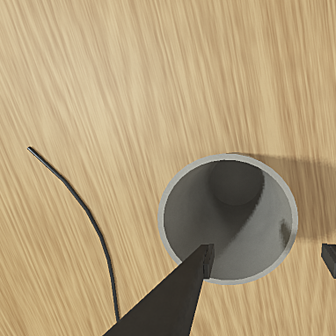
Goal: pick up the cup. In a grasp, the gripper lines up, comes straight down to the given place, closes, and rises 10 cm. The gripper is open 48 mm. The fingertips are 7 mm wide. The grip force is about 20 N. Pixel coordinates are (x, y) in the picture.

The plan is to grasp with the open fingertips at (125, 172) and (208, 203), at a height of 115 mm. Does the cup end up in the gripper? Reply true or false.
false
